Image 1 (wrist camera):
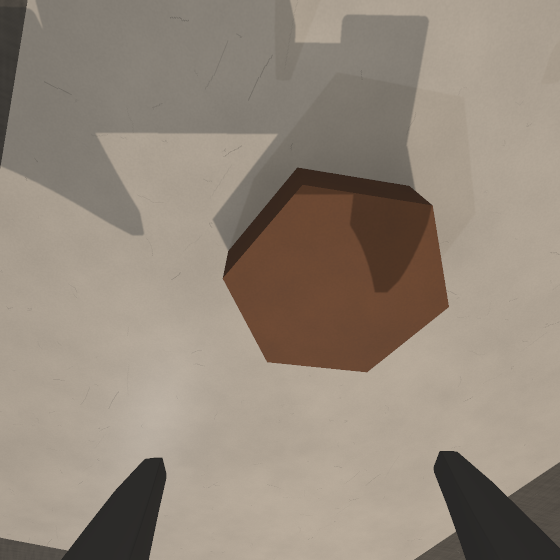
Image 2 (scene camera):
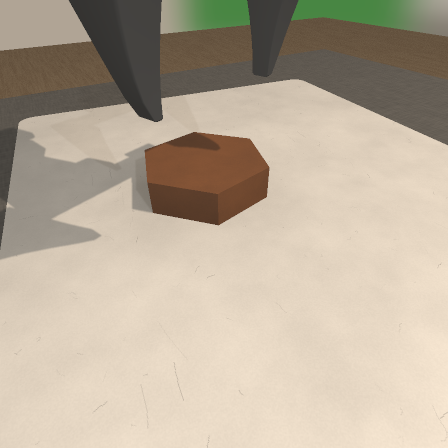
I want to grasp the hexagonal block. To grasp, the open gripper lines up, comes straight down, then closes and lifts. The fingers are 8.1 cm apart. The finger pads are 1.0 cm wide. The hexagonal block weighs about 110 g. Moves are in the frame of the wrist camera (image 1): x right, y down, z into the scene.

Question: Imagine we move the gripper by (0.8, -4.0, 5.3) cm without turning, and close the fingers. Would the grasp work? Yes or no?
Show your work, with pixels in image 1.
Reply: Open fingertips: (221, 313) and (403, 312)
Their height above the table: 0.9 cm
Way in: a finger hits the hexagonal block at (421, 328).
Answer: No
